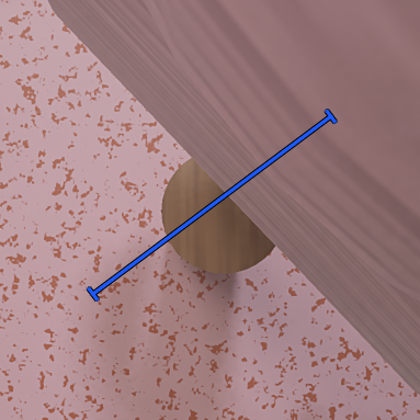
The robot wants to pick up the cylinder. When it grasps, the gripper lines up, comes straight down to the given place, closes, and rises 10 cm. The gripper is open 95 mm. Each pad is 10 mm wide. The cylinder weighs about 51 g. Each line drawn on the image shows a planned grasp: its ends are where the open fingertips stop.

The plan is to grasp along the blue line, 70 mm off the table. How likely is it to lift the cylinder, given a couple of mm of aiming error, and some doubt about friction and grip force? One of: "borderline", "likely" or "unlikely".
likely
